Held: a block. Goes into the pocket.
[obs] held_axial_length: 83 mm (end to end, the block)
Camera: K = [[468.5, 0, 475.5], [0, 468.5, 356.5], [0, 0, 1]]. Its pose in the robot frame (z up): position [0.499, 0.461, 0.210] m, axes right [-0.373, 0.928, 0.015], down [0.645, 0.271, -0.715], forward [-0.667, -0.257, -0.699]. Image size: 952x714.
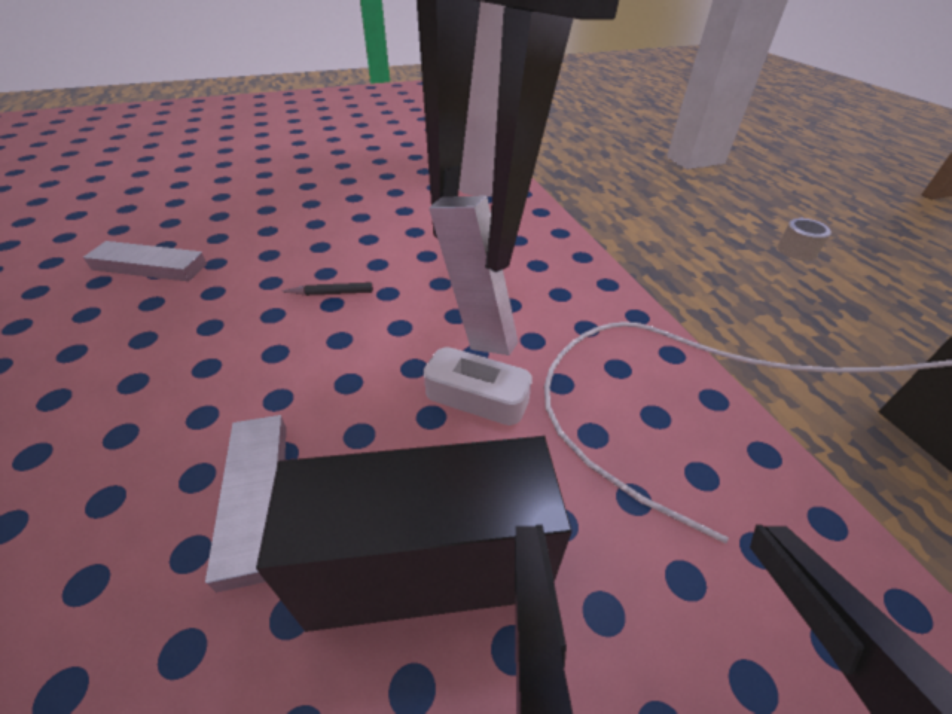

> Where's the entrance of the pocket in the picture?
(476, 370)
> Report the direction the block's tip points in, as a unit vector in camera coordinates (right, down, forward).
[0.22, 0.76, 0.61]
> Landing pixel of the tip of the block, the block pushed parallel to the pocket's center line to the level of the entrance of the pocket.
(493, 364)
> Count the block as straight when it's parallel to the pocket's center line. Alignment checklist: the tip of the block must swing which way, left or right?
left
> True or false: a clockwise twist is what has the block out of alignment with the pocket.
True
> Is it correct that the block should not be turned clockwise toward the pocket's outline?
Yes
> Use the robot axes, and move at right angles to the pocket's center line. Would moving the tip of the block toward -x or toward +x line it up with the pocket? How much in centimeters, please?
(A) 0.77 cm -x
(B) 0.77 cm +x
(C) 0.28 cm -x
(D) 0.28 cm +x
B
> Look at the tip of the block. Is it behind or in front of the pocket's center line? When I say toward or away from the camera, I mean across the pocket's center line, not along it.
behind
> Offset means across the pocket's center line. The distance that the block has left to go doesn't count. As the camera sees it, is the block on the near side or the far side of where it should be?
the far side
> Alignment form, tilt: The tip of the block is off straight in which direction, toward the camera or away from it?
The tip is off straight by 5° toward the camera.
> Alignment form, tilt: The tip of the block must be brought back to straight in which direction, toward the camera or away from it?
The tip must be brought back 5° away from the camera.
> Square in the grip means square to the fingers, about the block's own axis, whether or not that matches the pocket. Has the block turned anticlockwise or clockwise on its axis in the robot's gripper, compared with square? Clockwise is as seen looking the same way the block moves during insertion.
anticlockwise
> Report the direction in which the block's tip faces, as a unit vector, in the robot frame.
[0.00, 0.26, -0.97]
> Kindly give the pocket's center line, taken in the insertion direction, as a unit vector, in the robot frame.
[0.00, 0.00, -1.00]
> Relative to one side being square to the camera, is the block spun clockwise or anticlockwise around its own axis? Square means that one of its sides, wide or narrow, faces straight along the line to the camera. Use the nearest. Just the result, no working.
clockwise
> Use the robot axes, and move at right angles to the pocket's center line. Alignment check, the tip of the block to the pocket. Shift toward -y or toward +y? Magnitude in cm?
-y, 0.72 cm
